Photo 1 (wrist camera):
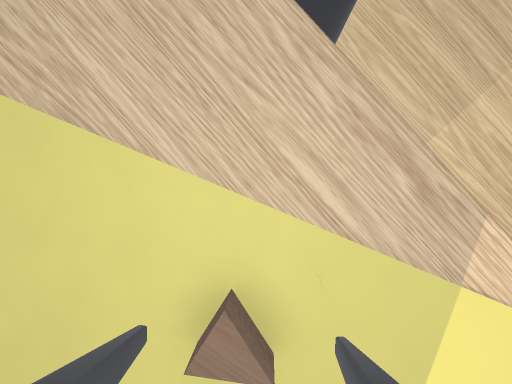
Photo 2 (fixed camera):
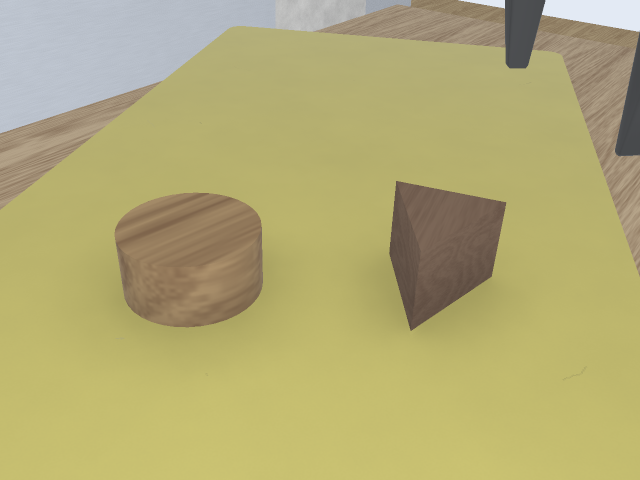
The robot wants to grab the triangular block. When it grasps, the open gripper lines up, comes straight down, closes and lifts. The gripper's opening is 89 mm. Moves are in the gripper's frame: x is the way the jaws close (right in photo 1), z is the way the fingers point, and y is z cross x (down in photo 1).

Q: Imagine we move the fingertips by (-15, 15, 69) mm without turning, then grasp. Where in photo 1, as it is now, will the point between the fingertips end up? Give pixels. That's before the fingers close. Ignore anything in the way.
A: (226, 308)

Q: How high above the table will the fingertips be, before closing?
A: 21 mm

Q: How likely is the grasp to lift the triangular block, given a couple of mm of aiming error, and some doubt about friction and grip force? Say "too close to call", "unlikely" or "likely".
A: unlikely
